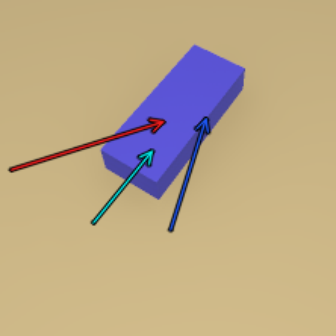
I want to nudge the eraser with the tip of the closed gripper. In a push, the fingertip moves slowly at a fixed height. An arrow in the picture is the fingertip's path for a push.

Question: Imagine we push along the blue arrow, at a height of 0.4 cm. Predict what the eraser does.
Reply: It slides along with almost no turn.
